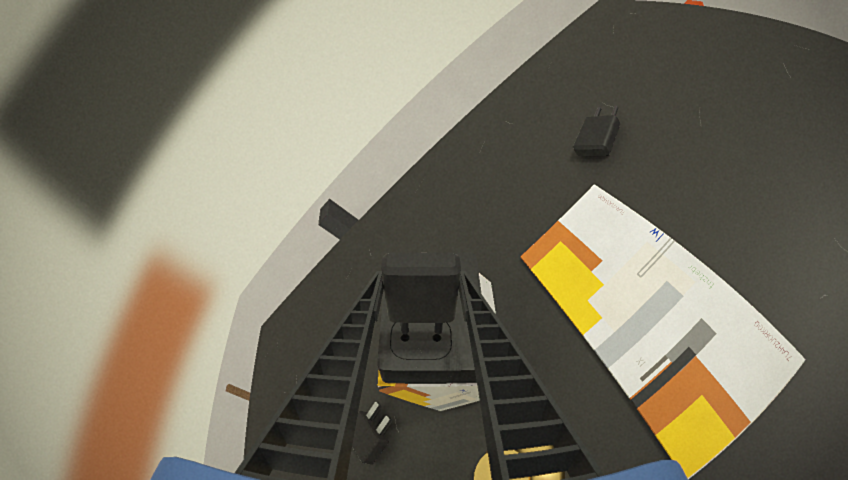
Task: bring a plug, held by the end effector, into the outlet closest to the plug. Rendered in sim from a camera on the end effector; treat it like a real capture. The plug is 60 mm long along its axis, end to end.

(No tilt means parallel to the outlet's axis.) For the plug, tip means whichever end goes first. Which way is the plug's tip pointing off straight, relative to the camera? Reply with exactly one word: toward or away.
toward
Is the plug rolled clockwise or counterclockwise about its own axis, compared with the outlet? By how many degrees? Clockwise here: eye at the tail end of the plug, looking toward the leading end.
0°
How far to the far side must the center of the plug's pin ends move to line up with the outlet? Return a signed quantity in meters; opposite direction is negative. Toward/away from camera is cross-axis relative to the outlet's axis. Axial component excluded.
+0.0013
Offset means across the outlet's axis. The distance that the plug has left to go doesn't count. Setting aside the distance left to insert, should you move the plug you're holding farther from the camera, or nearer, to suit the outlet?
Farther
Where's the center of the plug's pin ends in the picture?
(421, 331)
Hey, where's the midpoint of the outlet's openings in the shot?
(421, 337)
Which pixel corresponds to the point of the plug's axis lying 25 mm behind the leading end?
(421, 306)
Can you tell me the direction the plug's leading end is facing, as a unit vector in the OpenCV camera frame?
[0.00, 0.73, 0.68]
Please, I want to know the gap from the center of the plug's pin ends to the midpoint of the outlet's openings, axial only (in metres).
0.0101
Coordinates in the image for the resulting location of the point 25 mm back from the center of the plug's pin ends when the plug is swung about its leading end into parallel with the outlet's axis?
(421, 307)
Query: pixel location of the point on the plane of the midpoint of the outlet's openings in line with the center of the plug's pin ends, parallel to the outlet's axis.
(421, 339)
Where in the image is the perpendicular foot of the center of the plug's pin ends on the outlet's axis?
(420, 329)
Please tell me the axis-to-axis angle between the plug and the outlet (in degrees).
2
